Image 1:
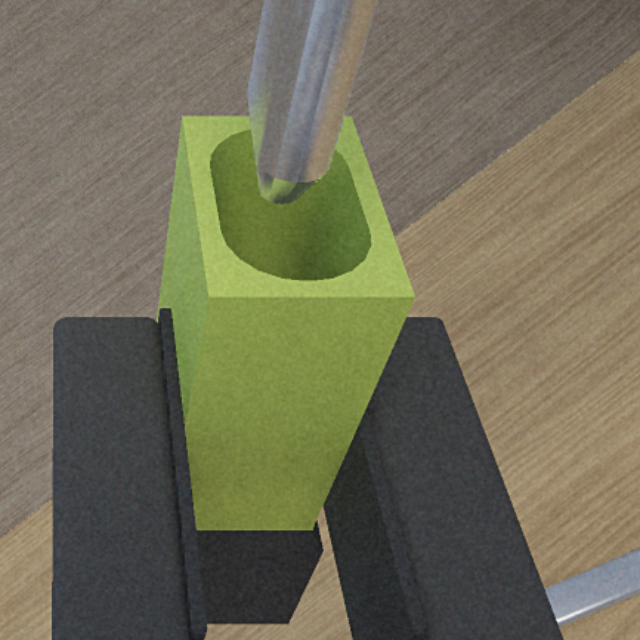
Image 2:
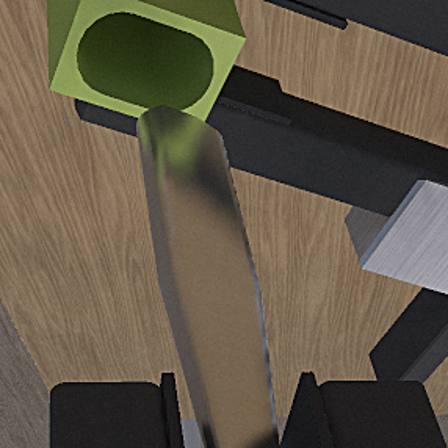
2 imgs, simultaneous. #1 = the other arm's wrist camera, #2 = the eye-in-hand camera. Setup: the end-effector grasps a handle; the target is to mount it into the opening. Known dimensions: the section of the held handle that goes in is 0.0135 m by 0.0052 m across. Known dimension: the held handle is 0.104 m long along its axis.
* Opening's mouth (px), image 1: (287, 197)
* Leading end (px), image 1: (276, 170)
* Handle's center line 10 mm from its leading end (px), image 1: (304, 48)
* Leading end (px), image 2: (177, 120)
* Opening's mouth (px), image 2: (145, 64)
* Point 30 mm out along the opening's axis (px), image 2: (164, 178)
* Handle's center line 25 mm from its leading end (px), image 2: (197, 220)
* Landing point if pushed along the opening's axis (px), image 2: (172, 96)
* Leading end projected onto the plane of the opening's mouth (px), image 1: (259, 242)
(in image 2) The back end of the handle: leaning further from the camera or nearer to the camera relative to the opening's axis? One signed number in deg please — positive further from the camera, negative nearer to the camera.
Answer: 0.0
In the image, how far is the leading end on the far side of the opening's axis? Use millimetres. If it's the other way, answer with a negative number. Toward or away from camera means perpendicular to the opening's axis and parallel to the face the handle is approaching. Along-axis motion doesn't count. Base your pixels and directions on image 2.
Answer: 5.9
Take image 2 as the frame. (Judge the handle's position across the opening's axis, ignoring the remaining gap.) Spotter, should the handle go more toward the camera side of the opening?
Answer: Yes
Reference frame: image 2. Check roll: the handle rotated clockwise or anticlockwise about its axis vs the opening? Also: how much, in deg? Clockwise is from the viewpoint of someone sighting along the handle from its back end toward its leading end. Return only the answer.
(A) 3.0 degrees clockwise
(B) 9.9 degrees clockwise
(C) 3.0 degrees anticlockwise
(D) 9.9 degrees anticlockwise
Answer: A
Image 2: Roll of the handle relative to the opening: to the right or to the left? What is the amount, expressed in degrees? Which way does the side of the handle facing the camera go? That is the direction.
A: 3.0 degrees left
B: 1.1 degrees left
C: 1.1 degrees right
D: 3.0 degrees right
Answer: D
